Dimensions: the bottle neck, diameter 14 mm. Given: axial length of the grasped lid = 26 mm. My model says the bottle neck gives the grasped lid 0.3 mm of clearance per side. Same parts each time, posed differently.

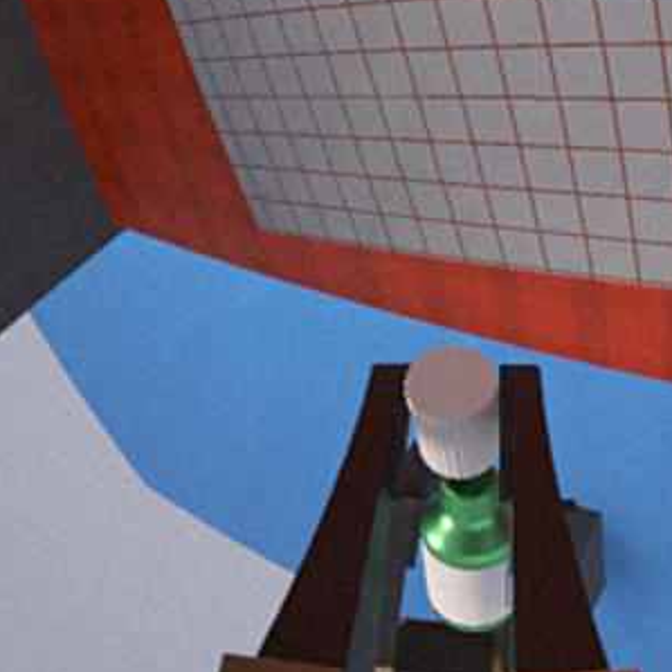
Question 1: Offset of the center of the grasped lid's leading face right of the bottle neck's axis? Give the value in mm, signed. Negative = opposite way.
-1.7
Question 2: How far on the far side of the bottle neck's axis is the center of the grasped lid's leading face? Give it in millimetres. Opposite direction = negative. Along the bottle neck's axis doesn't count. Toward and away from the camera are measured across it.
0.8
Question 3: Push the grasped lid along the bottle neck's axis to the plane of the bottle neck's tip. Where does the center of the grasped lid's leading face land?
(462, 474)

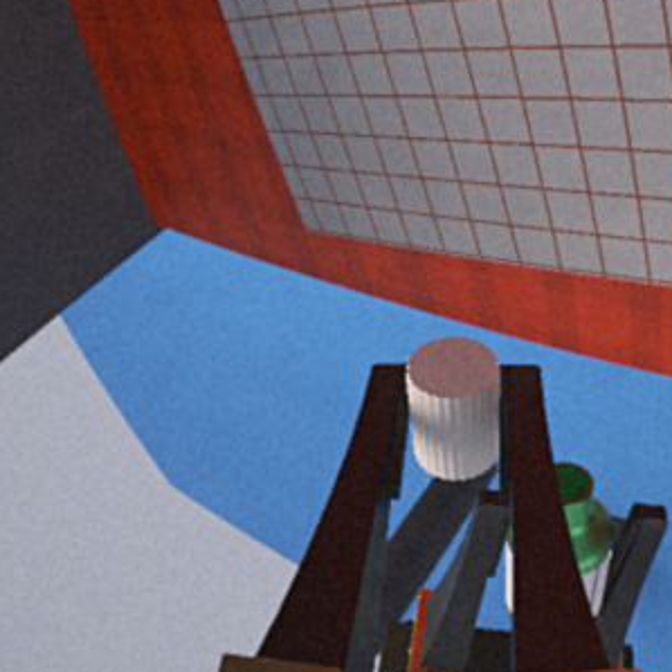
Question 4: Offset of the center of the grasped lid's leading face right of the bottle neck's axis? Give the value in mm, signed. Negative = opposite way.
-24.9
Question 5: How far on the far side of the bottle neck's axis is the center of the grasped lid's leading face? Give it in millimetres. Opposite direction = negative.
1.5
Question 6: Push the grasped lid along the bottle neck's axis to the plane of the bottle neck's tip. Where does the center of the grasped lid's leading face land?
(459, 477)

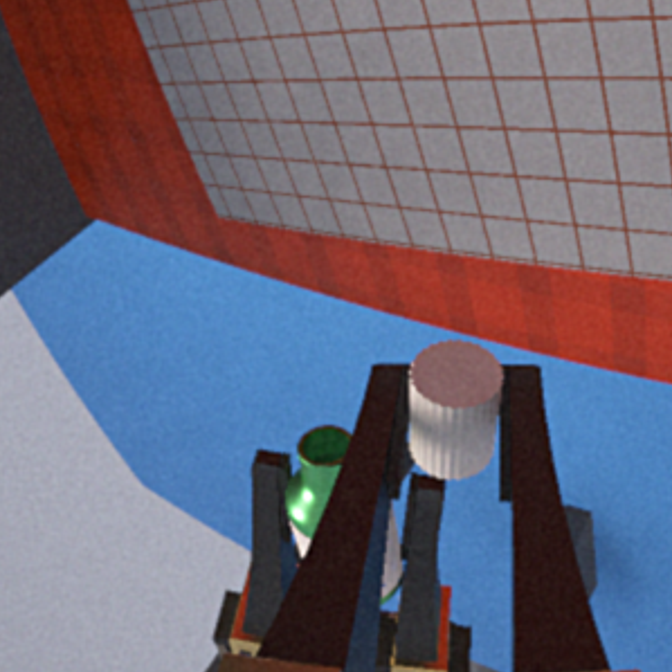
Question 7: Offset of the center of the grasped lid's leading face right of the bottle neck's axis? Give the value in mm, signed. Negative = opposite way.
29.1
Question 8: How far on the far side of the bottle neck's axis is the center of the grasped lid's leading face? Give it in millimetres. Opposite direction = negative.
-6.6
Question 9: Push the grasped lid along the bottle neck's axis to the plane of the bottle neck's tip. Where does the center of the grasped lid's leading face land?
(452, 450)

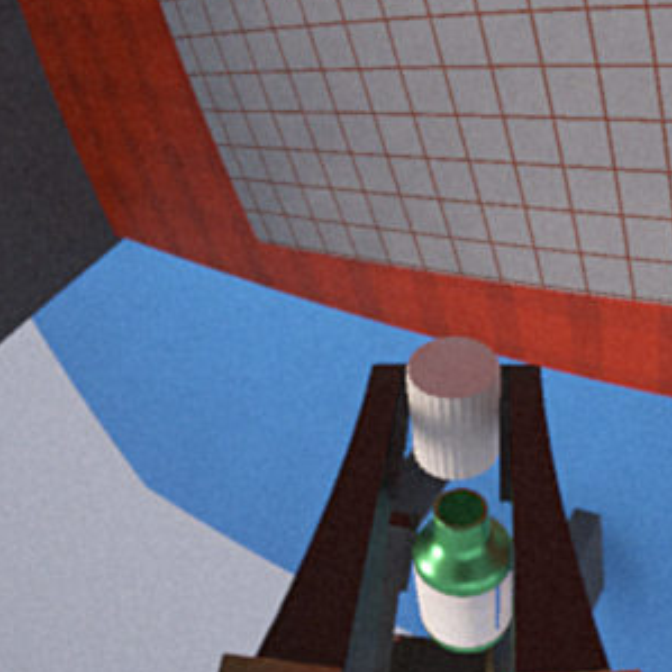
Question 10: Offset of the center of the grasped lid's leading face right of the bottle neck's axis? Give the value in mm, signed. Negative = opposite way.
0.0
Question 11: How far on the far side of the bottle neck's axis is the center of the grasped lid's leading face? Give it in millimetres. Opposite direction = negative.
0.0
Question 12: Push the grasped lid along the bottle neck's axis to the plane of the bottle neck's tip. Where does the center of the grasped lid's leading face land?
(460, 508)

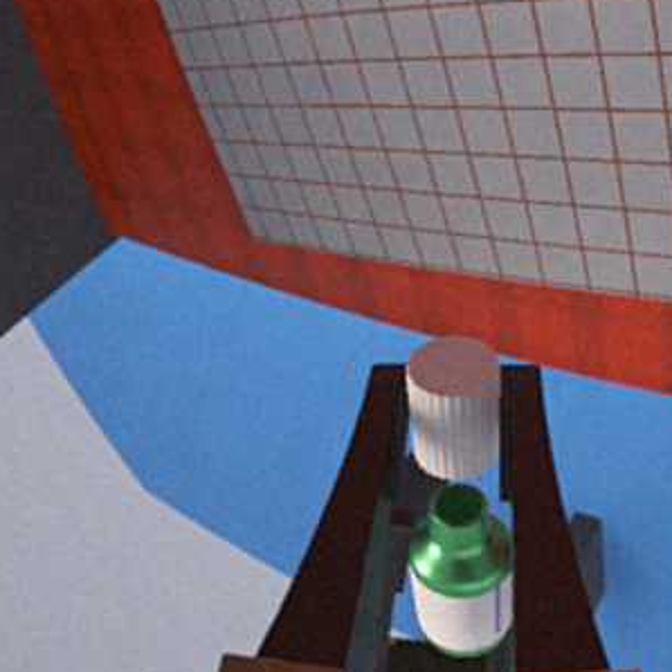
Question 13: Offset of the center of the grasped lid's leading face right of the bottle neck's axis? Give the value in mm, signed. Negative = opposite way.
0.4
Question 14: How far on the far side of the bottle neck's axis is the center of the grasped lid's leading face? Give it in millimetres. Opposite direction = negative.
4.6
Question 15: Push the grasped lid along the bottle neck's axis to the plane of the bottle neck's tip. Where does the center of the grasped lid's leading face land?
(459, 489)

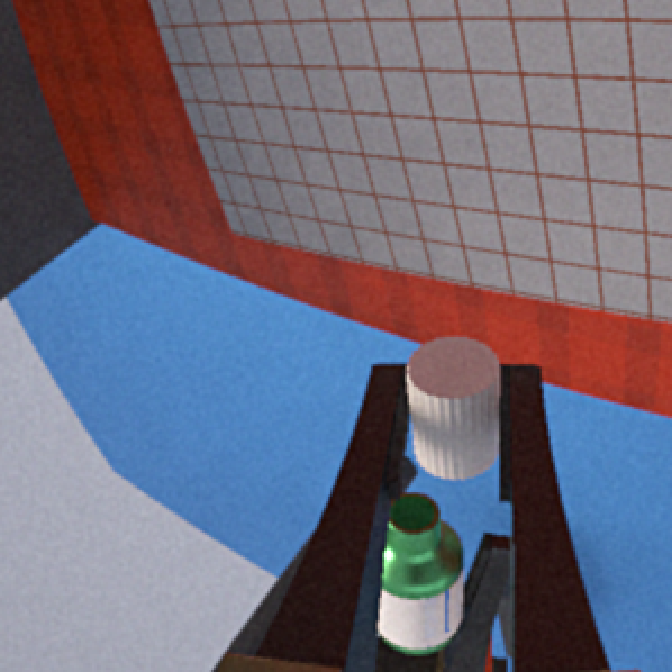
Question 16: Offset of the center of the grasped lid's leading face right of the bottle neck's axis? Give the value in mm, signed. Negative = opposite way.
10.7
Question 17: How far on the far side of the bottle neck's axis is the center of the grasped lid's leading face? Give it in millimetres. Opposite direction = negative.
-0.8
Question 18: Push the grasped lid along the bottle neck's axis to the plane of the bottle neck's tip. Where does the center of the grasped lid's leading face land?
(455, 515)
